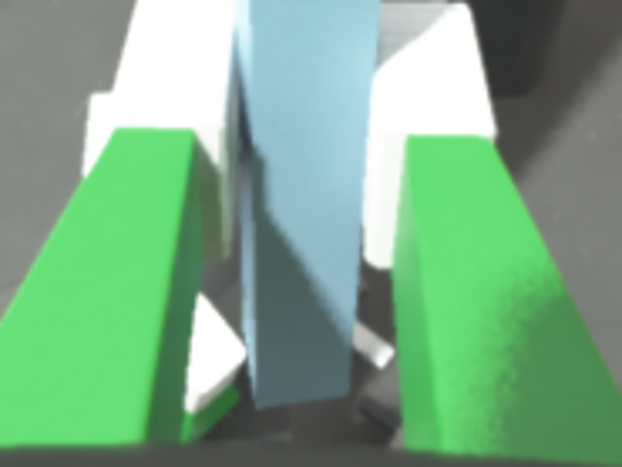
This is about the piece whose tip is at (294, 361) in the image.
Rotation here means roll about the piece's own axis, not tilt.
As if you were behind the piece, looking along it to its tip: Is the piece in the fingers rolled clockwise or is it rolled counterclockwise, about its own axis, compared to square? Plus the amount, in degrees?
Counterclockwise, 11°
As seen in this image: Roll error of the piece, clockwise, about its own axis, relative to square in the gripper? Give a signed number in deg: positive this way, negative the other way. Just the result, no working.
-11
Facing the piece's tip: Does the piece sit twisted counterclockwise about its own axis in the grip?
No
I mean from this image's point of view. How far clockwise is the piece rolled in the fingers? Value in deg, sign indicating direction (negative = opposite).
-11
